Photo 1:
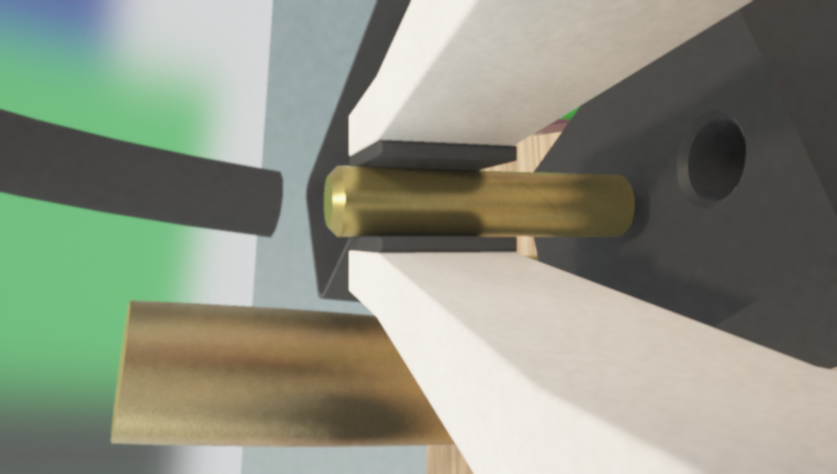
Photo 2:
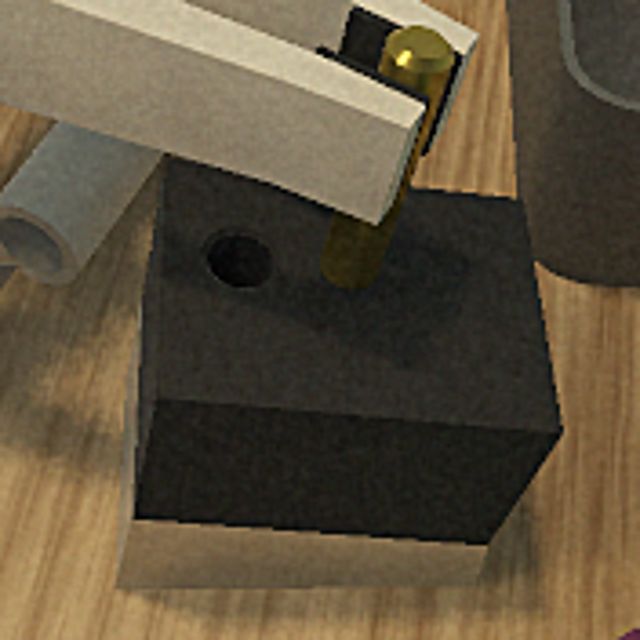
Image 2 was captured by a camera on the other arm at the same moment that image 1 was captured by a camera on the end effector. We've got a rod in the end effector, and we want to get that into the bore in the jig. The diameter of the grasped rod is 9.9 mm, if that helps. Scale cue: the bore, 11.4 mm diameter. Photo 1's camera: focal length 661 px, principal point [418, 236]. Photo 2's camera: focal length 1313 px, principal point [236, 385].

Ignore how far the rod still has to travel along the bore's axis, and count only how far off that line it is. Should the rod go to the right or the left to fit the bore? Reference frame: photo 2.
It should go to the left.
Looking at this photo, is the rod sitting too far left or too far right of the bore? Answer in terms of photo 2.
It's sitting too far right.
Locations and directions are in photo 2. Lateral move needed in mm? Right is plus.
-17.5 mm
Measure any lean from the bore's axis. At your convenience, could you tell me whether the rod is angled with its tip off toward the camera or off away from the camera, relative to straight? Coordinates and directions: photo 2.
Toward
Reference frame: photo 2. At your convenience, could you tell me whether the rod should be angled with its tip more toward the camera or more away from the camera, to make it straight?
Away
